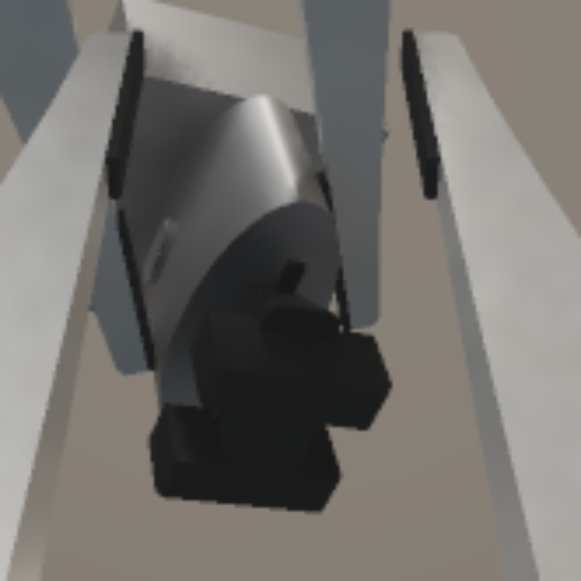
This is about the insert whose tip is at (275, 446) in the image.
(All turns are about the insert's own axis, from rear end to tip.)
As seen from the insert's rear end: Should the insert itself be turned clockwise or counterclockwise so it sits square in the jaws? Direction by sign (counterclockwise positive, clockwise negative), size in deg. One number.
-28

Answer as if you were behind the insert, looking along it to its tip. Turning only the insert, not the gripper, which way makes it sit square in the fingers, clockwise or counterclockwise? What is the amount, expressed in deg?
28° clockwise
